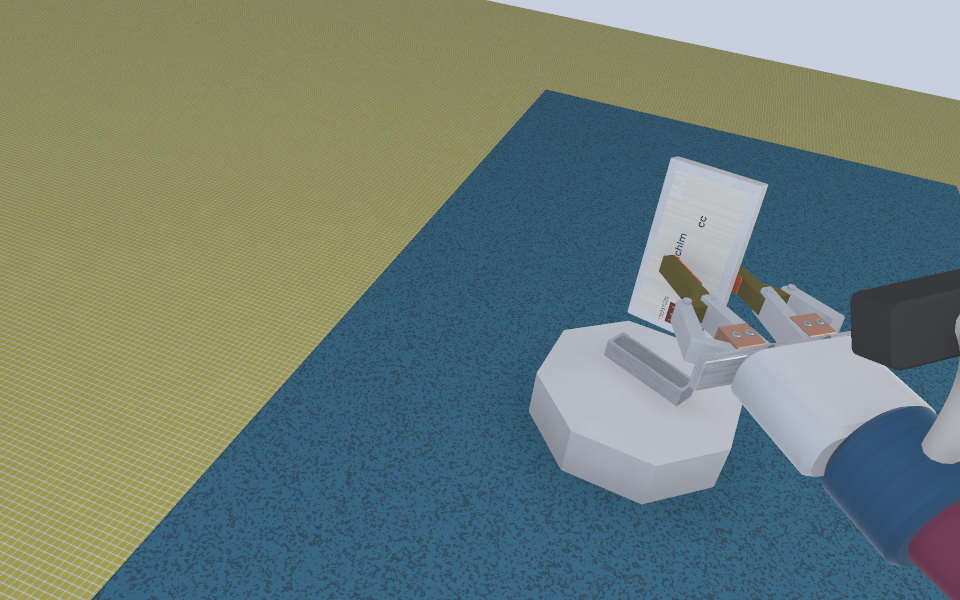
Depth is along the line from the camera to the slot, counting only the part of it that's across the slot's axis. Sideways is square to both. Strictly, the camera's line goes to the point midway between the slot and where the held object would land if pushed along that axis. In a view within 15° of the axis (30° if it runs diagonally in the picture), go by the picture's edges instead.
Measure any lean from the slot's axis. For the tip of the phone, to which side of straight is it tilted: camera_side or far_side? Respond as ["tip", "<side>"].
["tip", "camera_side"]
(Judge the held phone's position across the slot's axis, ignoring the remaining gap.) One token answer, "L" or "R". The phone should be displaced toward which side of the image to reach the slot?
L
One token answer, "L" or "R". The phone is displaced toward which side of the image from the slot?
R
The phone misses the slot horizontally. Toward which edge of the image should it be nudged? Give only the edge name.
left
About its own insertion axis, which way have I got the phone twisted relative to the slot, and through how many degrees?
Counterclockwise, through 8 degrees.
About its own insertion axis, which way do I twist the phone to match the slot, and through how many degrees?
Clockwise, through 8 degrees.
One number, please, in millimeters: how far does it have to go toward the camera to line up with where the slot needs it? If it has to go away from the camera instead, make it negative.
-2.8 mm
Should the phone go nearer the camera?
No
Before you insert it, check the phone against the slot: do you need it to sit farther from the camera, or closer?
Farther
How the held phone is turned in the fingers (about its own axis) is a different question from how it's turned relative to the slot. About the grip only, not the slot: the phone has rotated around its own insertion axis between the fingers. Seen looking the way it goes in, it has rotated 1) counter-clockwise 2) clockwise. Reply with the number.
1
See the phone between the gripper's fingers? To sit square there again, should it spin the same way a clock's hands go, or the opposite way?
It should spin the same way as a clock's hands, by 32°.
